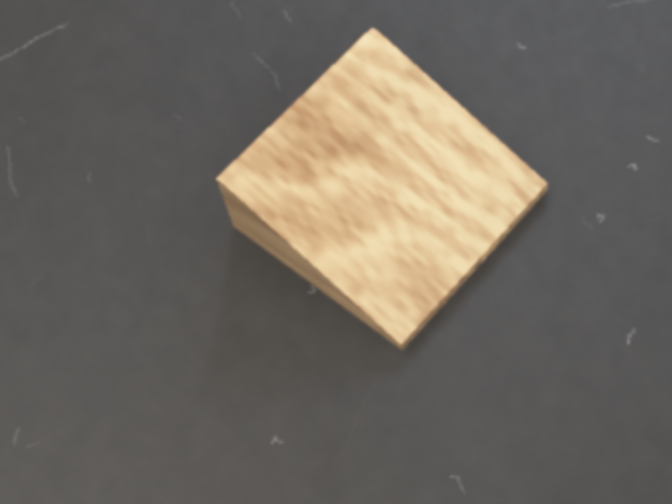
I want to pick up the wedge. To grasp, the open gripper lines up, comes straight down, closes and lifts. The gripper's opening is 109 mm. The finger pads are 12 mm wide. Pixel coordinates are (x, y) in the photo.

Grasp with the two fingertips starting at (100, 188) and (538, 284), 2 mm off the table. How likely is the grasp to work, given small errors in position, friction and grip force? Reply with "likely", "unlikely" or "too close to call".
too close to call
